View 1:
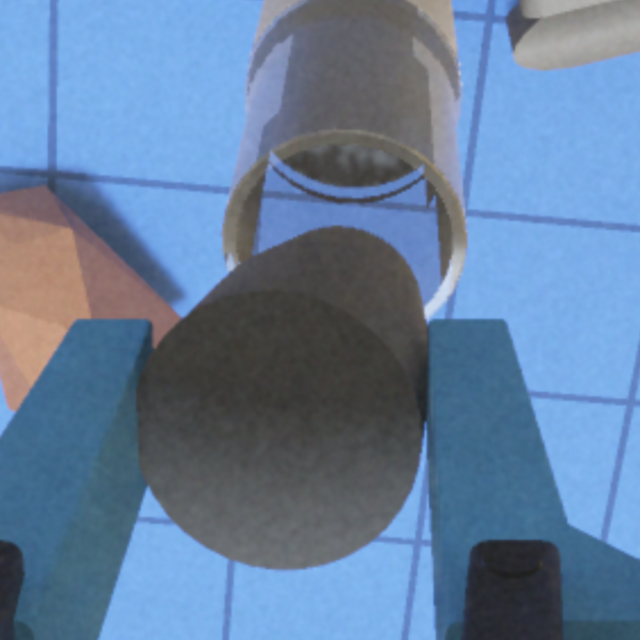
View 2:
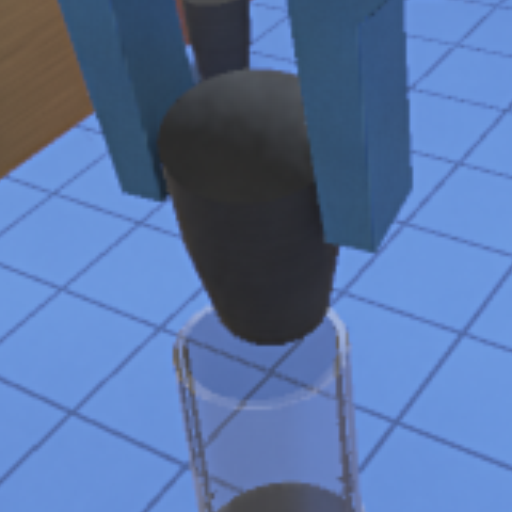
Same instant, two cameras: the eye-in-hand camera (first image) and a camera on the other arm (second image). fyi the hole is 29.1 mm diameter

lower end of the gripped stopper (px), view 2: (272, 297)
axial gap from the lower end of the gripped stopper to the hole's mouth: 7 mm
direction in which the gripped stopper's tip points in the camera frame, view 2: [0.10, 0.72, 0.69]
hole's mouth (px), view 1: (344, 243)
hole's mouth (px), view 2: (260, 344)
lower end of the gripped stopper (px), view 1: (340, 306)
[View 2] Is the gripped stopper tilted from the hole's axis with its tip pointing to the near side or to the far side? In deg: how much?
14° to the far side
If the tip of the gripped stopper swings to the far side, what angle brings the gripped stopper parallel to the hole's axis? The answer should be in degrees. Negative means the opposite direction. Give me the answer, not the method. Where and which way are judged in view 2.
-14
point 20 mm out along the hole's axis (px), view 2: (250, 258)
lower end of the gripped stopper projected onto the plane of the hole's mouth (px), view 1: (341, 279)
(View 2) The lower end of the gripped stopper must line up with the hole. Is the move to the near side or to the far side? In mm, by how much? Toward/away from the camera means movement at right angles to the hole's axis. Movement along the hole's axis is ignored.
4 mm to the near side
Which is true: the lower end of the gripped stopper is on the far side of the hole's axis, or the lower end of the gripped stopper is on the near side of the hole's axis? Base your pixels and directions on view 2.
far side
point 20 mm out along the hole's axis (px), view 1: (340, 320)
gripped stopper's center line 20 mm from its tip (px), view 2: (263, 228)
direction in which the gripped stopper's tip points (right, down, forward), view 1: [0.12, -0.19, 0.97]
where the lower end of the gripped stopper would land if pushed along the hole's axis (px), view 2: (275, 327)
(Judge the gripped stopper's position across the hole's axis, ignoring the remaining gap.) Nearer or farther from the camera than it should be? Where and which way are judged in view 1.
farther
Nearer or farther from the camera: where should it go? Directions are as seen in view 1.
nearer
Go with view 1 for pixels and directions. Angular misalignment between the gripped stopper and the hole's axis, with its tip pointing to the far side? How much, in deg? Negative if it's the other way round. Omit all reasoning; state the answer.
12
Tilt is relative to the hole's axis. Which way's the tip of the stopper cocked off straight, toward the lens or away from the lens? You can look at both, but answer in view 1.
Away
